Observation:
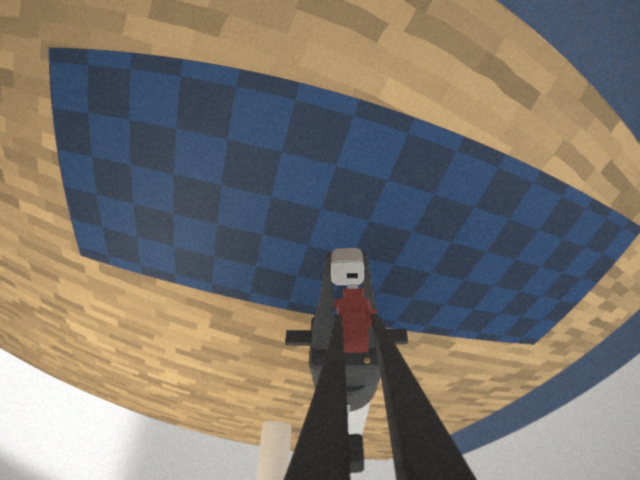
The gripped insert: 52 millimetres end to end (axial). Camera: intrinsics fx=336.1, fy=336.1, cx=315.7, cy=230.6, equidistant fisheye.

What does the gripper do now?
Move the gripped insert 1.5 mm nearer to the camera. Then push it straight in.
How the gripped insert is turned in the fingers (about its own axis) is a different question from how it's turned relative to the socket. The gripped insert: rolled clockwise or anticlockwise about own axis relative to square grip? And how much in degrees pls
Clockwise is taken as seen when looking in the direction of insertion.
Can't tell exactly from this view: probably between 5° clockwise and 23° anticlockwise. I'd look again from closer, or from another side.
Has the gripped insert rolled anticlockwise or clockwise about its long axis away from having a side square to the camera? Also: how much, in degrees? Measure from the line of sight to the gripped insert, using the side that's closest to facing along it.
Can't tell exactly from this view: somewhere between 11° clockwise and 17° anticlockwise. A closer look or another angle would help.
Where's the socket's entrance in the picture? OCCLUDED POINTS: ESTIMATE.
[352, 275]
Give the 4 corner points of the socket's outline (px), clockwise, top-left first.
[346, 273], [357, 272], [357, 278], [346, 278]
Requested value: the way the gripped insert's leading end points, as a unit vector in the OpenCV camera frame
[0.07, -0.37, 0.93]
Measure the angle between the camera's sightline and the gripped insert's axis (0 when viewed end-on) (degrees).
31°
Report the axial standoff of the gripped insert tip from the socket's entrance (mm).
9.3 mm
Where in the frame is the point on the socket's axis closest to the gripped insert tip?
[352, 283]
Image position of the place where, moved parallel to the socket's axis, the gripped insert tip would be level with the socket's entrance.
[352, 278]
